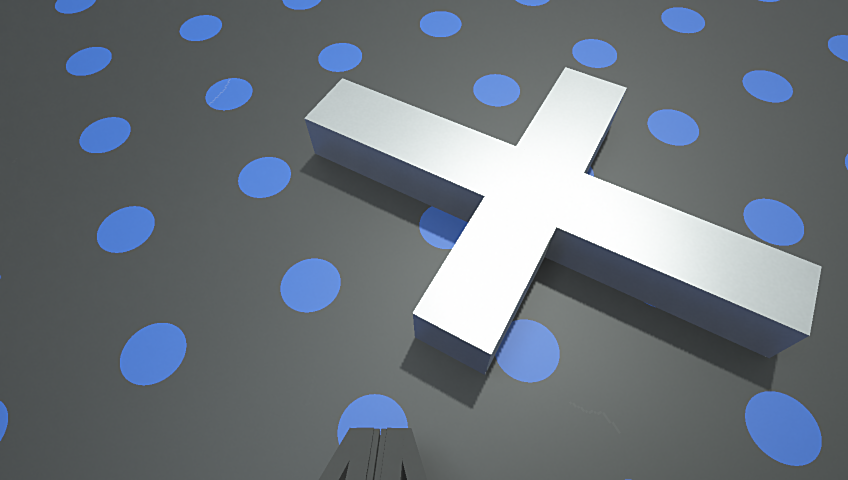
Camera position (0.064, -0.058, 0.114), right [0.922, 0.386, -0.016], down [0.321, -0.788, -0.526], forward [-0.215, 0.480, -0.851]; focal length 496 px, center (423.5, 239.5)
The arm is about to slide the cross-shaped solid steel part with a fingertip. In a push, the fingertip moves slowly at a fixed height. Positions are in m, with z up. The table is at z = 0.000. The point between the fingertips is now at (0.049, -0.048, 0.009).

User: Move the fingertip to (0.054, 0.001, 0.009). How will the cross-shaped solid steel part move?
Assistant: It slides along with almost no turn.
